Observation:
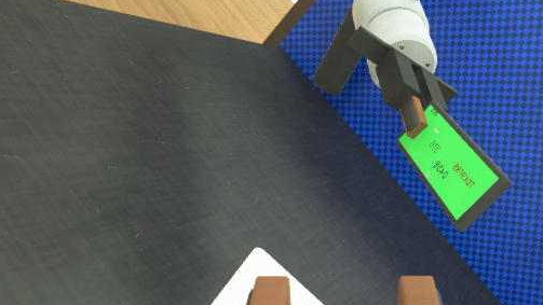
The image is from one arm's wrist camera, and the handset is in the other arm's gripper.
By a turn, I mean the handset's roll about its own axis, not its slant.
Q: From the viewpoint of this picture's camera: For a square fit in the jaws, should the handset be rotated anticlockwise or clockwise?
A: anticlockwise

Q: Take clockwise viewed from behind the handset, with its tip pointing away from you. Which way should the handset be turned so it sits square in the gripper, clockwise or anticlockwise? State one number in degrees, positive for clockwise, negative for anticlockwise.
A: +6.6
